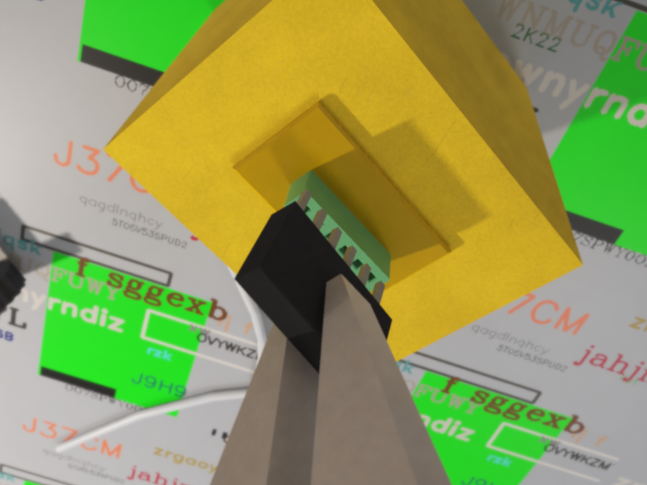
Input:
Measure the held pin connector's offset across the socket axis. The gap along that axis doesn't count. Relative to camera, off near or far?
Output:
Near

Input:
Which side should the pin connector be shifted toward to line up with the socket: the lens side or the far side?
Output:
the far side

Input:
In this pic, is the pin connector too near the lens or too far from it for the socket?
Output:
Too near

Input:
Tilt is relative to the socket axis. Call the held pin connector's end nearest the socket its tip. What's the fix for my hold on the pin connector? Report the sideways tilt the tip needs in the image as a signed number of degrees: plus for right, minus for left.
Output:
-8°

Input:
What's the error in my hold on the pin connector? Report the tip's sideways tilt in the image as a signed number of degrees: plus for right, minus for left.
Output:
8°

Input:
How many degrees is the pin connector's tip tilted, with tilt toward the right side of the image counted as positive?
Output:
8°

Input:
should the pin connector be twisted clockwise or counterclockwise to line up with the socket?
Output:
counterclockwise

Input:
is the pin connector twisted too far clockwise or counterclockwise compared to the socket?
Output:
clockwise

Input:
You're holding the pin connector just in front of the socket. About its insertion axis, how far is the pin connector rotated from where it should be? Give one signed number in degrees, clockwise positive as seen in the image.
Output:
+3°

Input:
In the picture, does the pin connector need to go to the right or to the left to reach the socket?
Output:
It needs to go to the left.
